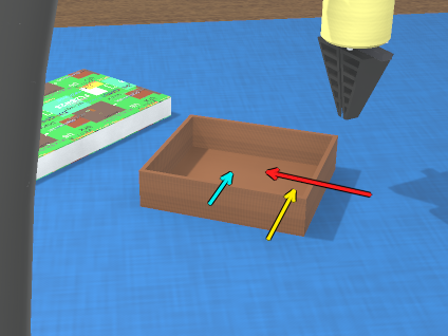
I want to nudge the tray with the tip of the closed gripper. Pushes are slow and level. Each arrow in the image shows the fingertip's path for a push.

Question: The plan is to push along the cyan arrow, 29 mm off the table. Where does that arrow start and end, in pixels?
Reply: From (210, 203) to (230, 173)

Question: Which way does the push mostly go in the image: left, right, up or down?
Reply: up

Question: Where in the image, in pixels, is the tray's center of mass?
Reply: (241, 176)

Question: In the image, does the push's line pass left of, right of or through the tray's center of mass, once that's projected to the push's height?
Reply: Through it

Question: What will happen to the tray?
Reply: It slides along with almost no turn.
